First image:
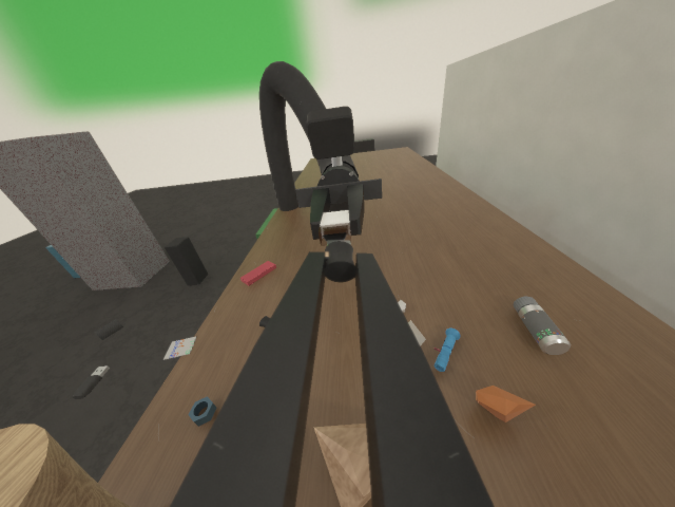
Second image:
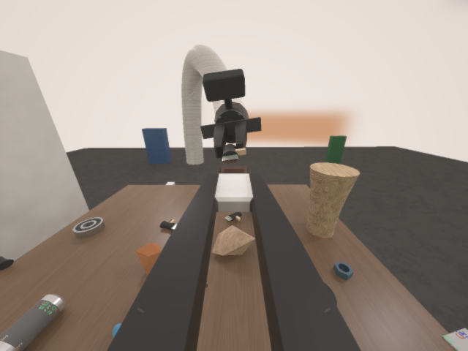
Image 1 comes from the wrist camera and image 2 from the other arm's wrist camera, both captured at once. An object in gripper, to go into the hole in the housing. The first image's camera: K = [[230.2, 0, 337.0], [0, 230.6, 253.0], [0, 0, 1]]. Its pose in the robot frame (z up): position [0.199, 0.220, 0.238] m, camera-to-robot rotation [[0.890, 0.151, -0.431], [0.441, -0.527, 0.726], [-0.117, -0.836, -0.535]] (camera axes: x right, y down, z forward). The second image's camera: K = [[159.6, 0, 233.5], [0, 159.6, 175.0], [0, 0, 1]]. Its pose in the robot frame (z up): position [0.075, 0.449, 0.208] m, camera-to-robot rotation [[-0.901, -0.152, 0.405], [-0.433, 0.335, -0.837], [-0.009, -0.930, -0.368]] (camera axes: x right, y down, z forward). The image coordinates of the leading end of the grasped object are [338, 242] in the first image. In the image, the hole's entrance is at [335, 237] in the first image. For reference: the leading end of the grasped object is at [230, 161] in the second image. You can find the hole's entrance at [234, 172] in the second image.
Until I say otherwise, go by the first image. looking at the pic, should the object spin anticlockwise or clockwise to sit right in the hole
anticlockwise
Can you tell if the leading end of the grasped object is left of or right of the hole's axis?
Right
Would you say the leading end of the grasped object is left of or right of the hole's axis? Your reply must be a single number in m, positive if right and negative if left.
0.0026
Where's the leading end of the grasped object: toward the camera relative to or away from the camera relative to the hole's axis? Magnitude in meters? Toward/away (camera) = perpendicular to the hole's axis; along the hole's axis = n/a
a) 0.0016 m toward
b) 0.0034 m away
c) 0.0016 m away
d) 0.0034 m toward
d
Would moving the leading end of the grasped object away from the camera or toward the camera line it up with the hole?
Away
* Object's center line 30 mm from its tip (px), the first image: [340, 267]
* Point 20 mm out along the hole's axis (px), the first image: [333, 250]
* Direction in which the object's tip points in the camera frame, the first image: [-0.02, -0.45, 0.89]
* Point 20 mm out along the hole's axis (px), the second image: [234, 162]
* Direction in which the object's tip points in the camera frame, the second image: [0.05, 0.46, -0.89]
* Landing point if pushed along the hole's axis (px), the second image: [229, 168]
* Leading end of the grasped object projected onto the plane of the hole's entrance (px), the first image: [339, 233]
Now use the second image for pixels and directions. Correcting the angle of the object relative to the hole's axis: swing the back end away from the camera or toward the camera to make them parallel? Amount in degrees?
0.0°
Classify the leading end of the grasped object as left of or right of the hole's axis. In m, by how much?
Left, 0.0033 m
